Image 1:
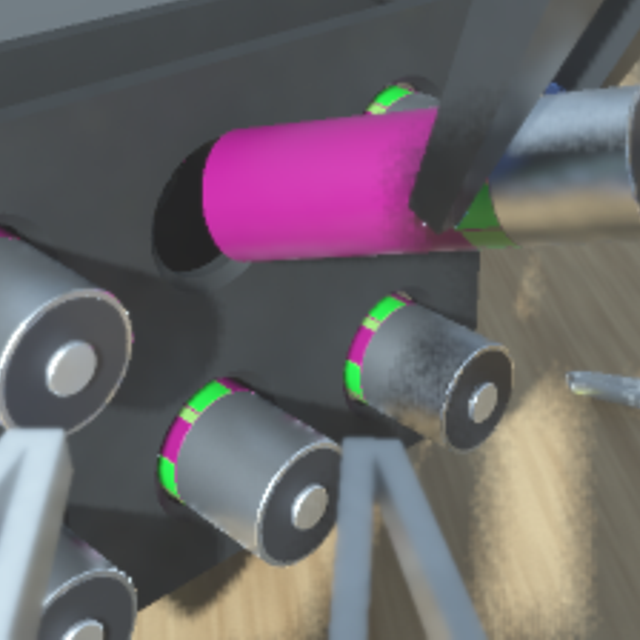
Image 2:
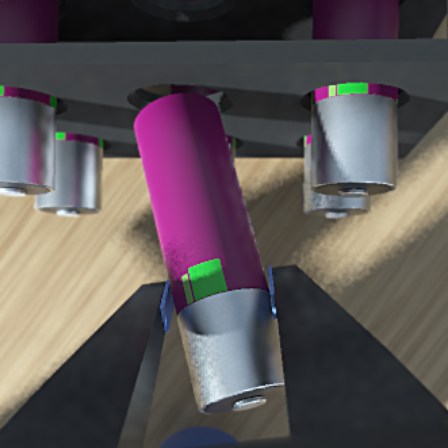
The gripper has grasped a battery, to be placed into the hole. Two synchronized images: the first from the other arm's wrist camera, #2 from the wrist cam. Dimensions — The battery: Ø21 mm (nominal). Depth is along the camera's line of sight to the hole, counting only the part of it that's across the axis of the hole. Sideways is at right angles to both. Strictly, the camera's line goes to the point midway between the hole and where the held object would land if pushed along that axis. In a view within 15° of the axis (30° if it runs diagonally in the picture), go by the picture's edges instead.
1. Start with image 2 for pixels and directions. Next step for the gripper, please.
Swing the battery's back end 13° left and 20° to the far side, pivoting on its leading end. Shift the battery 1.0 mm right and 5.4 mm to the far side. Then guide it straight in.
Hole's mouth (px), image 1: (217, 214)
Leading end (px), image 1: (241, 195)
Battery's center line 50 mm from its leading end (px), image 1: (524, 171)
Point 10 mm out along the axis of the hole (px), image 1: (257, 234)
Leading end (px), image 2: (176, 119)
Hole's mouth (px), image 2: (181, 101)
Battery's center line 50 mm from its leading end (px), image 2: (225, 310)
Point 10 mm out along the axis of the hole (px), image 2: (180, 141)
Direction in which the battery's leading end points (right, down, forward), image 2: [-0.24, -0.91, 0.33]
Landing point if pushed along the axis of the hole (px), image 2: (177, 95)
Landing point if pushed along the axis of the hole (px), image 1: (217, 183)
